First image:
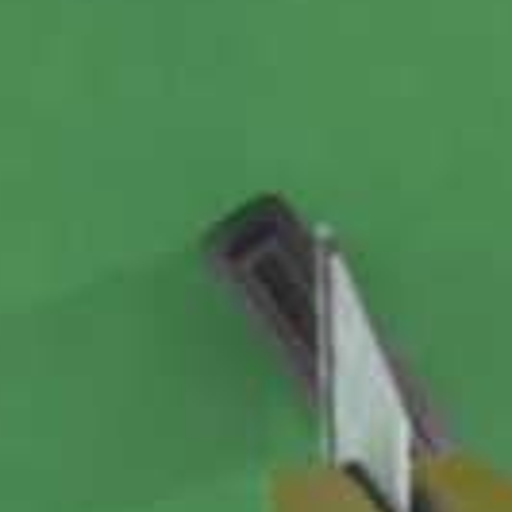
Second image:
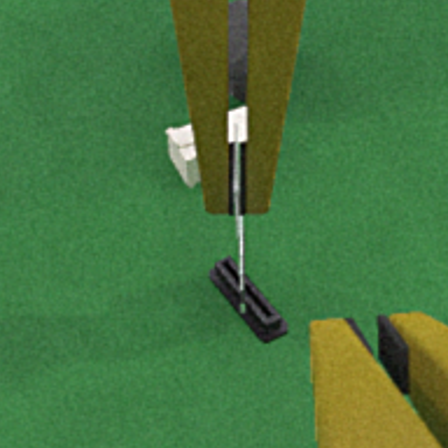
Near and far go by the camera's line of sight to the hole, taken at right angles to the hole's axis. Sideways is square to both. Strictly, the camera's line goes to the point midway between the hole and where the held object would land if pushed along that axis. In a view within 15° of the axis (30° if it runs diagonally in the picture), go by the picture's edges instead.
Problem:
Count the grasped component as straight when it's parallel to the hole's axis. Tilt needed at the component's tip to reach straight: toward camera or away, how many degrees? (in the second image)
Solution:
Toward, 2°
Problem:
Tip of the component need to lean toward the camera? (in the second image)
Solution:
Yes
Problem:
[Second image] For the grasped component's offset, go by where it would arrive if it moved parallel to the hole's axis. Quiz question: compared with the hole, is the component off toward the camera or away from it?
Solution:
Away from it
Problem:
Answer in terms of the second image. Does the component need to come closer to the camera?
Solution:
Yes.
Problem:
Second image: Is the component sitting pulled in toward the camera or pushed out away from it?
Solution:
Pushed out away from the camera, 2.0 mm.
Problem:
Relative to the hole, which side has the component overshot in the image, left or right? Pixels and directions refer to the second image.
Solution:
Left
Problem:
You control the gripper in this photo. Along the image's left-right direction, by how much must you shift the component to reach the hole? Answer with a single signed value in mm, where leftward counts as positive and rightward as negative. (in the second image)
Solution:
-1.1 mm
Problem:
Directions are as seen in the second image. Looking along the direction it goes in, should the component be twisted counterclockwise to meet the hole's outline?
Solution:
Yes.
